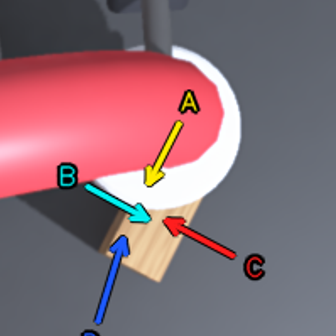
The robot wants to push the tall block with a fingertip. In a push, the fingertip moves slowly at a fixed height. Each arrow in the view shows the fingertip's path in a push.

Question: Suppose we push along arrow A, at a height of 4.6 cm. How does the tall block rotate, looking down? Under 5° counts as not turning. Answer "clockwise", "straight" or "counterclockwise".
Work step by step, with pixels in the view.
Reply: The push goes from (179, 123) to (148, 183).
In the view, it goes mostly down.
The center of mass is at (148, 224).
The push's line passes left of the center of mass.
Pushing down, left of the center of mass, turns it counterclockwise.
Answer: counterclockwise
